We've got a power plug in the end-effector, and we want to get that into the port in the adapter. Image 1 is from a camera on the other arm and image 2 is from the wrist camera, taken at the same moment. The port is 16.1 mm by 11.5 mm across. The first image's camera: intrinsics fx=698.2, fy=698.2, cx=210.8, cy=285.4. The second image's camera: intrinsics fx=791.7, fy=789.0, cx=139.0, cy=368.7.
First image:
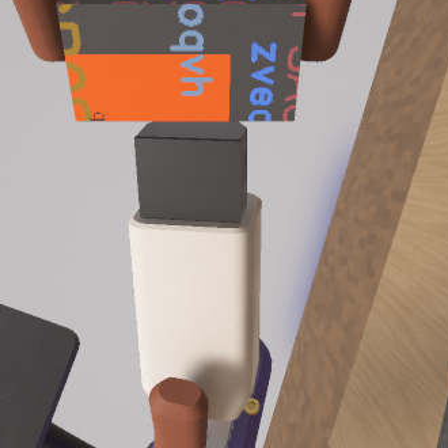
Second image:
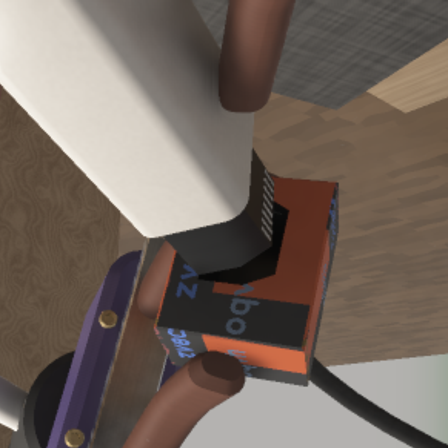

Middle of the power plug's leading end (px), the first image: [194, 127]
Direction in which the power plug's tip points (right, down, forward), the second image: [0.50, 0.40, 0.77]
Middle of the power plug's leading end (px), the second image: [237, 222]
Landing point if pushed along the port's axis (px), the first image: [193, 80]
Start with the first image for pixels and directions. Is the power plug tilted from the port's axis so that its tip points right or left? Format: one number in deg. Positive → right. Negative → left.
-1
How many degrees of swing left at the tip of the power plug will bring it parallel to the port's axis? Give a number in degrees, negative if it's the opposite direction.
-1
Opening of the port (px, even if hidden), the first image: [206, 80]
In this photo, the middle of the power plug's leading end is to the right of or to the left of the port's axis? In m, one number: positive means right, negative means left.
-0.002
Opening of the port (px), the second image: [245, 238]
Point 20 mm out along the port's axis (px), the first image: [206, 191]
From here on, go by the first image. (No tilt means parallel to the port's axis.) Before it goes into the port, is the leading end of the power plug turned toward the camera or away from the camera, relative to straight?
away
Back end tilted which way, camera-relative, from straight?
Toward the camera.
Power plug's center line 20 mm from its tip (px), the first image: [198, 247]
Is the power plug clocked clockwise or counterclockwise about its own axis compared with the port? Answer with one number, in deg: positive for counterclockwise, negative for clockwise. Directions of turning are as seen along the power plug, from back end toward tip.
10
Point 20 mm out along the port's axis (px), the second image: [229, 162]
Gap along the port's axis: 0.008 m
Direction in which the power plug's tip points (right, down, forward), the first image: [-0.02, -0.87, -0.49]
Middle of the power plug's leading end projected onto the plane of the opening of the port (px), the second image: [243, 248]
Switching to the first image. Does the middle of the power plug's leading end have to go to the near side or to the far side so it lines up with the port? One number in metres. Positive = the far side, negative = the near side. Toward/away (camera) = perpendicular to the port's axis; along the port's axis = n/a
0.000
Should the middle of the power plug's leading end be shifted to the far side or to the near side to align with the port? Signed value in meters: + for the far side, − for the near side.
0.000
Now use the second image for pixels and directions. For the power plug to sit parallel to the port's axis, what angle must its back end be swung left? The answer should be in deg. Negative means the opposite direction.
-16
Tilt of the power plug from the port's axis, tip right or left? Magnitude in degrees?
16° right
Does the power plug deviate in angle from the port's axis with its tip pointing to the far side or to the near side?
Near side
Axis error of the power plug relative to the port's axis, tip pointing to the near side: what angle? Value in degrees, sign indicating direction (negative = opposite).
8
